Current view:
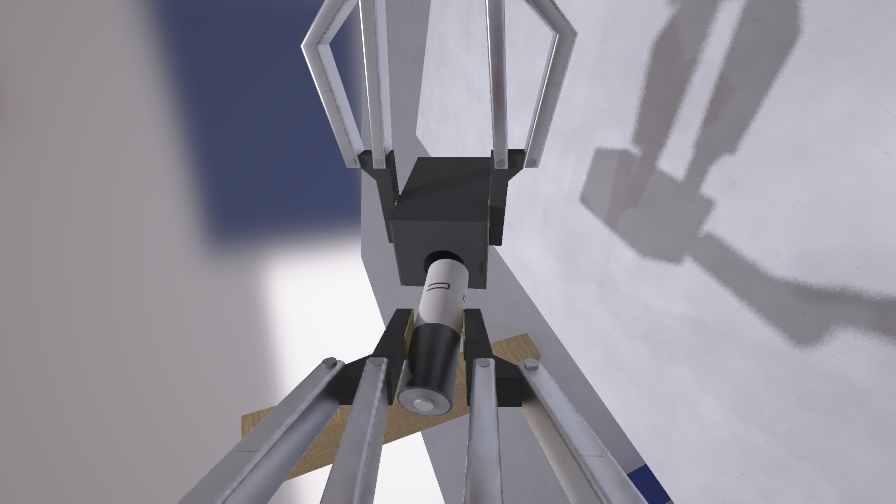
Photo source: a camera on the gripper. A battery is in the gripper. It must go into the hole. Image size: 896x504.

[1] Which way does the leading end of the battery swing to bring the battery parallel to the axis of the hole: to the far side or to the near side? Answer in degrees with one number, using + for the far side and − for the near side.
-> 1
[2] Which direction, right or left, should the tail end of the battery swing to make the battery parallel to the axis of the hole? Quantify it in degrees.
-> 0°
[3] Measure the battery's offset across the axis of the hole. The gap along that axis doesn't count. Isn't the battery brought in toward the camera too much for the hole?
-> Yes
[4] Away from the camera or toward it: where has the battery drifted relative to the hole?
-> Toward it
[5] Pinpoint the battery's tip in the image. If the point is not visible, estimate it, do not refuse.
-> x=448, y=274
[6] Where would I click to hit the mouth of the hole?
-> x=444, y=267
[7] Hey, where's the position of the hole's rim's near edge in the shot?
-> x=447, y=250
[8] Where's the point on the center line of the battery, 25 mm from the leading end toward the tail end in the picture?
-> x=441, y=310
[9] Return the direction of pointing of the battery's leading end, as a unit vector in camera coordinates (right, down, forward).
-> [0.13, -0.63, 0.77]
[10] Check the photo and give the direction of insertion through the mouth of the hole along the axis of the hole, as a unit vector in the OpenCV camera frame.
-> [0.12, -0.61, 0.78]
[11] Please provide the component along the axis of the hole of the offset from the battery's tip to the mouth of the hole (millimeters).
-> 13.6
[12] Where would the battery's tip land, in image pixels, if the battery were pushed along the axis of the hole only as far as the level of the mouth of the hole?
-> x=451, y=257
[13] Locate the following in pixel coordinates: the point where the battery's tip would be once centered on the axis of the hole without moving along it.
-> x=441, y=283
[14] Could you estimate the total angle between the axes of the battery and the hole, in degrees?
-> 1
